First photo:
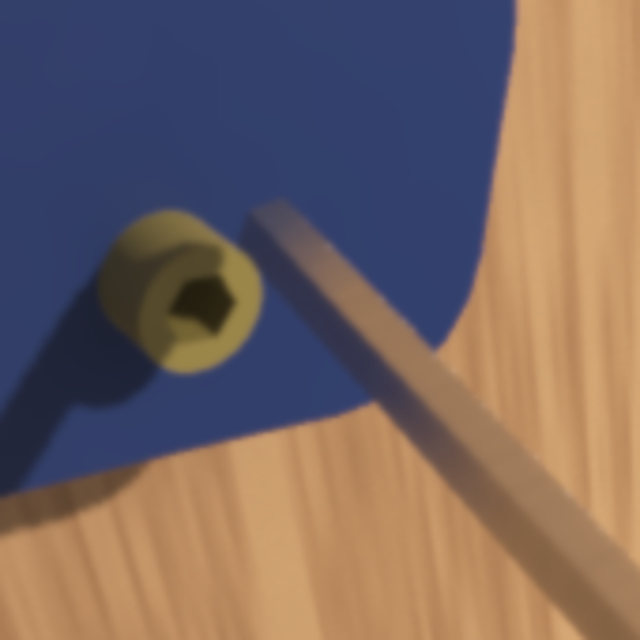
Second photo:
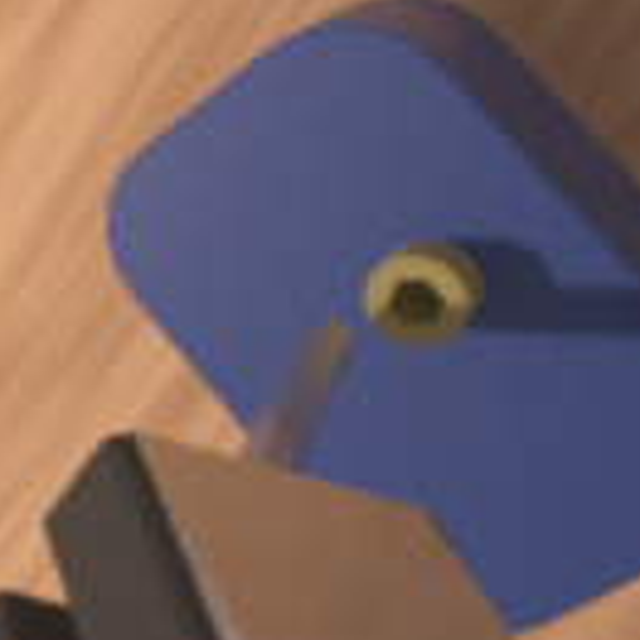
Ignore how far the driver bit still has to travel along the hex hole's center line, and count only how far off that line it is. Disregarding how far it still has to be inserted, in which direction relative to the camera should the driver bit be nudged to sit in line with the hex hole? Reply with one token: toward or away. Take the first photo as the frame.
away
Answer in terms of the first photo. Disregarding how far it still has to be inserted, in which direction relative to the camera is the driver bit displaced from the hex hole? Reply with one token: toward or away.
toward
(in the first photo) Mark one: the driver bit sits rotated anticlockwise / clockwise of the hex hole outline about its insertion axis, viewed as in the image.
anticlockwise
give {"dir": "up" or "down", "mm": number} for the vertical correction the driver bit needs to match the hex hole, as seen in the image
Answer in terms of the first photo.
{"dir": "down", "mm": 6.0}
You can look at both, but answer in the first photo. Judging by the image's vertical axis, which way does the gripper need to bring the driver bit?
Down
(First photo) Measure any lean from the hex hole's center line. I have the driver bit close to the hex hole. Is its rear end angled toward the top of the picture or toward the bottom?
Bottom
